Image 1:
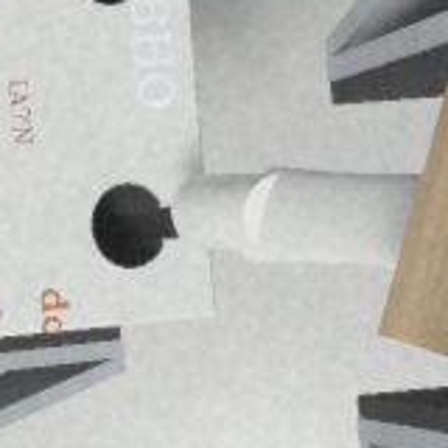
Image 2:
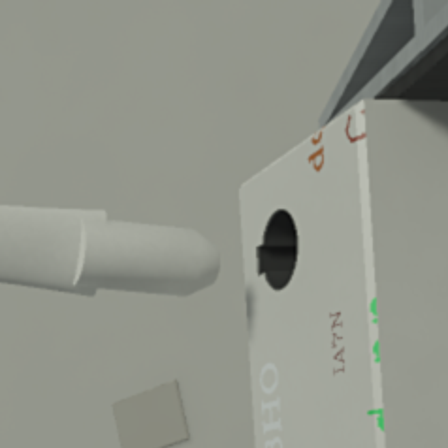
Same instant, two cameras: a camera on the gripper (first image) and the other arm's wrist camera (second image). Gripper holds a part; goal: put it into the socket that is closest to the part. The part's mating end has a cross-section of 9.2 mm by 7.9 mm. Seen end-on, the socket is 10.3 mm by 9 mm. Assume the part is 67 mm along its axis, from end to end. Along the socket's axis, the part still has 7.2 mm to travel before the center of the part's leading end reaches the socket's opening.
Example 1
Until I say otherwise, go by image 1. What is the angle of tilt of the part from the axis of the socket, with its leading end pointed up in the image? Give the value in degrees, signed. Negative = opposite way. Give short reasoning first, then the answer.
Leading end at (191, 210)
30 mm back along its center line: (353, 218)
If it were straight, that would be at (362, 186)
The difference has a component of 30.3 px down in the image
At about 11.04 px/mm, that's 30.3 / 11.04 = 2.7 mm
Its tail end leans asin(2.7 / 30) = 5° that way, so its leading end points up in the image
So: 5

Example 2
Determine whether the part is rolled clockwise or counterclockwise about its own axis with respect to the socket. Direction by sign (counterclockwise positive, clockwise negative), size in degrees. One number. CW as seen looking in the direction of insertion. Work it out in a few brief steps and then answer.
Across its leading end, its midline runs from (185, 231) to (197, 189)
Matched to the socket, that would run from (192, 232) to (190, 188)
So it's rolled about 20° clockwise
So: -20

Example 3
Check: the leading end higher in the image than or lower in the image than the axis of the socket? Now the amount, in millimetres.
higher, 0.7 mm

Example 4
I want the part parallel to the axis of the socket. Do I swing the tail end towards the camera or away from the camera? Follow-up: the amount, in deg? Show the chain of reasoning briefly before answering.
Leading end at (191, 210)
30 mm back along its center line: (353, 218)
If it were straight, that would be at (362, 186)
The difference has a component of 11.4 px towards the camera
At about 9.3 px/mm, that's 11.4 / 9.3 = 1.2 mm
Its tail end leans asin(1.2 / 30) = 2° that way, so its leading end points away from the camera
So: away, 2°

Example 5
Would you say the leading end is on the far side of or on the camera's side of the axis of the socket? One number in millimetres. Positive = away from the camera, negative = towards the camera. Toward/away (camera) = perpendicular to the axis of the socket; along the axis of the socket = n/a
3.7

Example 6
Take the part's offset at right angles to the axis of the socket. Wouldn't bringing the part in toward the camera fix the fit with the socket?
Yes
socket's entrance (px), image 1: (129, 225)
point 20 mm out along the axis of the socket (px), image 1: (226, 212)
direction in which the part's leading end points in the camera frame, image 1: [-0.31, -0.06, 0.95]
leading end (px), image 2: (211, 265)
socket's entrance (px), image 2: (279, 250)
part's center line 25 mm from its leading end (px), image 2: (13, 245)
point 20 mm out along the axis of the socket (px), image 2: (120, 251)
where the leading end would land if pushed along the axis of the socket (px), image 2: (266, 265)
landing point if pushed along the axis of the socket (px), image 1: (157, 215)
